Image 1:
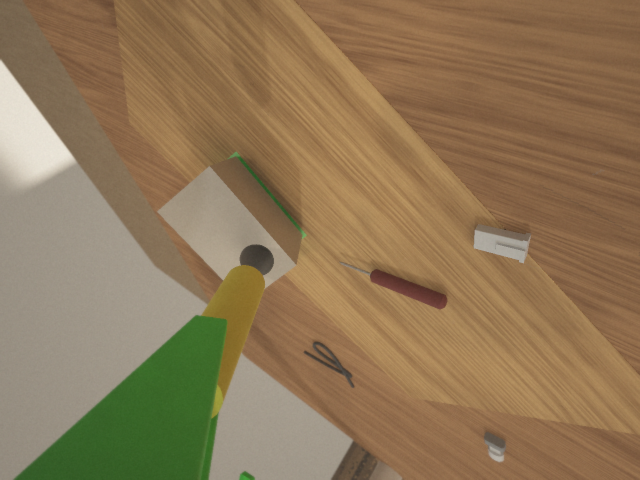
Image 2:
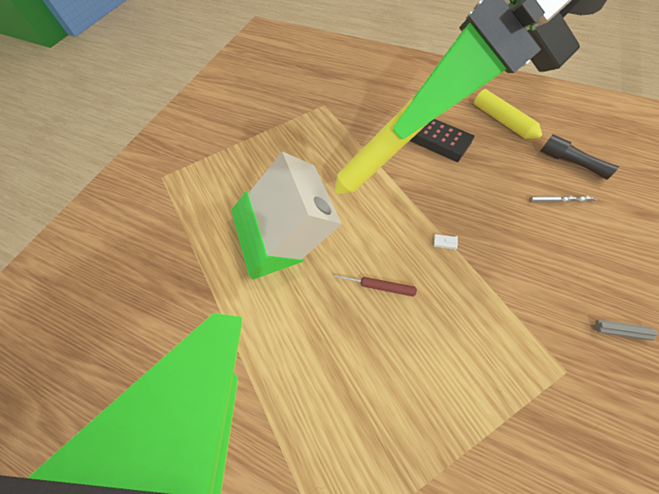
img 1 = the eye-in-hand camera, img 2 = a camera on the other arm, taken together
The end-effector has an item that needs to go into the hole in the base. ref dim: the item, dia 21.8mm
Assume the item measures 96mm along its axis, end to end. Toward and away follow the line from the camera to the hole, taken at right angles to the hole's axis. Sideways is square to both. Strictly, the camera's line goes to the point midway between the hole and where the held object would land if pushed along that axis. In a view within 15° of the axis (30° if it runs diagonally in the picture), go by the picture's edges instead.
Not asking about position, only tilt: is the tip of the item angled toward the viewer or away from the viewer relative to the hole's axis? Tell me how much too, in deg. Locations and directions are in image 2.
0 degrees
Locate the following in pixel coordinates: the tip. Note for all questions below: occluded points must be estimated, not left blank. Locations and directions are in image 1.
(250, 273)
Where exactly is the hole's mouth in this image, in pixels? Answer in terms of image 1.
(256, 260)
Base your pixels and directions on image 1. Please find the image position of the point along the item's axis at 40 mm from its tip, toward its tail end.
(233, 308)
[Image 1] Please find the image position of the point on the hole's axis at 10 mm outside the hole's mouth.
(253, 266)
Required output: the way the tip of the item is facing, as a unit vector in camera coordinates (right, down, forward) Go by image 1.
[0.00, -0.32, 0.95]
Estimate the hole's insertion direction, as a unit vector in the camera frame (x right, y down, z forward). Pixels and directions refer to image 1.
[0.00, -0.32, 0.95]
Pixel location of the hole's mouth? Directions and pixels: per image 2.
(322, 205)
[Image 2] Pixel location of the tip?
(336, 191)
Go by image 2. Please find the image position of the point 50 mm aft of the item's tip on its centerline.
(376, 152)
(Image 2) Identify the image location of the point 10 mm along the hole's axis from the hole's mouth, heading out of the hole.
(329, 198)
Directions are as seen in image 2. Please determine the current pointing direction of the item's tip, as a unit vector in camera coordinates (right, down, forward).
[-0.66, 0.56, 0.51]
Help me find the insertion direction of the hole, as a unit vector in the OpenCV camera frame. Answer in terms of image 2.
[-0.66, 0.56, 0.51]
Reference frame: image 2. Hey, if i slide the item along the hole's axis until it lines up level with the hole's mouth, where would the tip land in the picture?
(322, 205)
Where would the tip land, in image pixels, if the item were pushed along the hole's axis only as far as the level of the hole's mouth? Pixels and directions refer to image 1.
(256, 260)
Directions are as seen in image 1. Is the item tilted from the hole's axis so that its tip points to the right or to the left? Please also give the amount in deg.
0 degrees
